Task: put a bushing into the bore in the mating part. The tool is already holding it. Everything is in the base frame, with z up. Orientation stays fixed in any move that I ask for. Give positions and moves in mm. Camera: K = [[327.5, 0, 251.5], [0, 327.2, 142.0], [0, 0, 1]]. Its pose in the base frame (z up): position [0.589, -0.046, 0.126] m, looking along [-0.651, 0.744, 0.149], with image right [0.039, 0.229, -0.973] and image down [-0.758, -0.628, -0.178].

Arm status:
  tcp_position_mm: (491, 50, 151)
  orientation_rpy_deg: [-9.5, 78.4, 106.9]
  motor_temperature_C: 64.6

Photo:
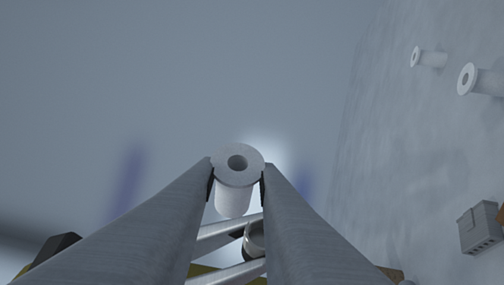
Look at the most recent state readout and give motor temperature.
64.6 C

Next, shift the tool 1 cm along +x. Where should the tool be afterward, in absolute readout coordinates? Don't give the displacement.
(501, 50, 151)

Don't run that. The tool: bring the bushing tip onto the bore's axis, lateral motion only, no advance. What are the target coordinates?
(490, 55, 134)
